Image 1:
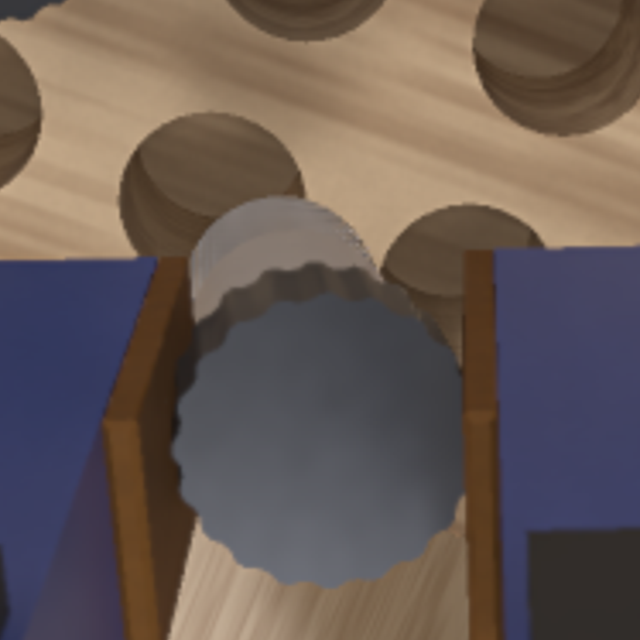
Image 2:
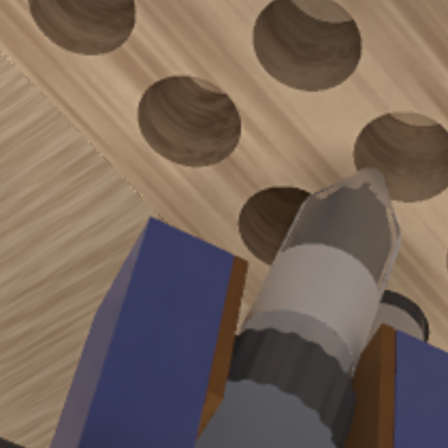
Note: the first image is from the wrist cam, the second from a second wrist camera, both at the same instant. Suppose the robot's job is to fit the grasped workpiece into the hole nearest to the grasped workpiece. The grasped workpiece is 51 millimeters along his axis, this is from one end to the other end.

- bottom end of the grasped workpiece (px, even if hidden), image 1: (270, 254)
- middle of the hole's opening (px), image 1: (213, 203)
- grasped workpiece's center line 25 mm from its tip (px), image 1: (294, 332)
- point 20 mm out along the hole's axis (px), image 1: (203, 277)
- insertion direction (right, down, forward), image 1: [-0.09, -0.35, 0.93]
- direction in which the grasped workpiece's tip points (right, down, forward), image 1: [-0.17, -0.27, 0.95]
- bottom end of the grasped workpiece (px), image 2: (371, 177)
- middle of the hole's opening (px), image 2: (406, 157)
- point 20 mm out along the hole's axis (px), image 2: (390, 237)
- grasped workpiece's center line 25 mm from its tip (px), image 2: (322, 291)
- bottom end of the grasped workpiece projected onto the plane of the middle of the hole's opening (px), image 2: (381, 136)
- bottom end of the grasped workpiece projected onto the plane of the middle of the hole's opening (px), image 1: (271, 214)

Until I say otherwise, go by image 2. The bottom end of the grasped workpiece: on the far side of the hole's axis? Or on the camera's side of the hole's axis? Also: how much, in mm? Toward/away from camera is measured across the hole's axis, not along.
2.7 mm to the camera's side

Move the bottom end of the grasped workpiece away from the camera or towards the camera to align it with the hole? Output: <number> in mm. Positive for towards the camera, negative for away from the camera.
-2.7

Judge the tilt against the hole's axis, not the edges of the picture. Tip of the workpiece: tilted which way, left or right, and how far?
6.0° to the right

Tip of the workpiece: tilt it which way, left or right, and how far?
6.0° to the left

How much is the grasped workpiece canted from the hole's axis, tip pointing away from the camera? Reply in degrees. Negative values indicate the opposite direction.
-2.9

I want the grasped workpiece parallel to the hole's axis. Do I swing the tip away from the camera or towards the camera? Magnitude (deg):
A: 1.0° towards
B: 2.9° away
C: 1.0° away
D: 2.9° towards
B

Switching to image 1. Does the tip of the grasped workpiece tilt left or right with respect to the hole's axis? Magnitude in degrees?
4.0° left

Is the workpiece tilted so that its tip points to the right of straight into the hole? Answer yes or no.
no
